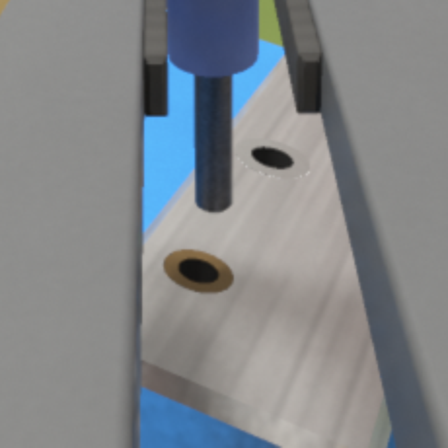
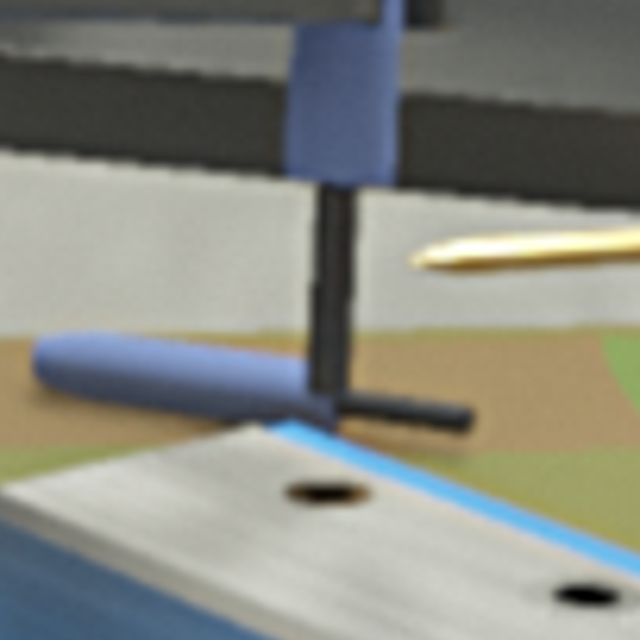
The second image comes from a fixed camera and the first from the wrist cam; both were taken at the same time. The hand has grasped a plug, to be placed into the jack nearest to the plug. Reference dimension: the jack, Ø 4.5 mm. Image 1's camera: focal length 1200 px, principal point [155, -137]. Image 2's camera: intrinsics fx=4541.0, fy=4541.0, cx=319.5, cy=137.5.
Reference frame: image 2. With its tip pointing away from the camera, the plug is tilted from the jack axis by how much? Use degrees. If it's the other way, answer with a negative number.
-13
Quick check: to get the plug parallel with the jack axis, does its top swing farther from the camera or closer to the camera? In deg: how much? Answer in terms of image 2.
Closer, 13°
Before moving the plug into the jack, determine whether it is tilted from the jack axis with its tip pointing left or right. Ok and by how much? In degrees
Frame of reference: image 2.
Left, 1°
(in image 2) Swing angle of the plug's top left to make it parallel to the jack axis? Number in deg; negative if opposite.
+1
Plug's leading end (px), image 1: [214, 205]
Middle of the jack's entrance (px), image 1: [198, 271]
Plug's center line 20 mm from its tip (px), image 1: [213, 36]
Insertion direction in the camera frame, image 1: [-0.19, 0.95, 0.25]
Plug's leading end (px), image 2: [327, 398]
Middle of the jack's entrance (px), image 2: [328, 494]
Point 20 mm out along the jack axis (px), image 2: [337, 264]
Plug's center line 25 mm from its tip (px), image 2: [342, 98]
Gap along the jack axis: 8 mm
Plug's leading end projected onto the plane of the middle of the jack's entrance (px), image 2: [323, 492]
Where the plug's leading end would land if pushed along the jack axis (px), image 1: [198, 273]
